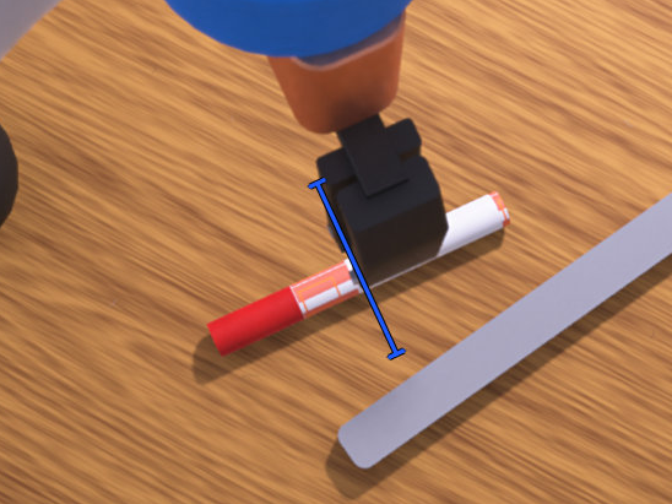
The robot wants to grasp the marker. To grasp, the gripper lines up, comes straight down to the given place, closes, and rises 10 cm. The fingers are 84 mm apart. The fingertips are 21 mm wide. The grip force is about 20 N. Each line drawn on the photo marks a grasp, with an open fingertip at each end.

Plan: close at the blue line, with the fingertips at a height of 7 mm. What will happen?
It's held firmly, and lifts cleanly.
